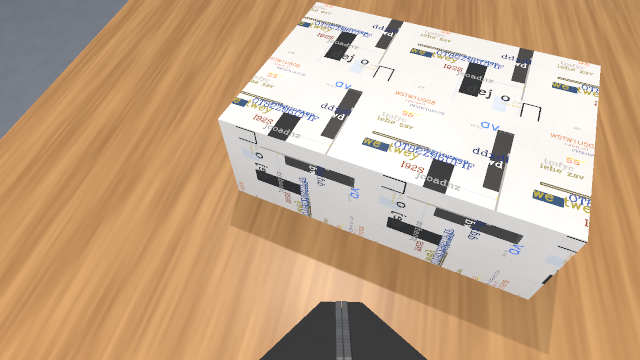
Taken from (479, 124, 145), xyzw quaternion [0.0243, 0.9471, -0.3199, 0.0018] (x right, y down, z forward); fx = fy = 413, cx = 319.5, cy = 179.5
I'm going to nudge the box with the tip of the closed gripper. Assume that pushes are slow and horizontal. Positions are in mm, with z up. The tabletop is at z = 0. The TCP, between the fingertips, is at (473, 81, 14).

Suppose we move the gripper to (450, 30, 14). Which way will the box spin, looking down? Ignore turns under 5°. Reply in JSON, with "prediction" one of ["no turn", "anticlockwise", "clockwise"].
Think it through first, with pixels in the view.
The push goes from (341, 320) to (388, 187).
In the view, it goes mostly up.
The center of mass is at (409, 131). Projected to the push's height, it's at (406, 143).
The push's line passes through the center of mass.
Pushing up, through the center of mass, slides it with almost no turn.
Answer: {"prediction": "no turn"}

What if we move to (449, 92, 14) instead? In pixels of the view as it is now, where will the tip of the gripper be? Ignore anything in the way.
(424, 355)

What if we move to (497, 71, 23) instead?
(262, 283)
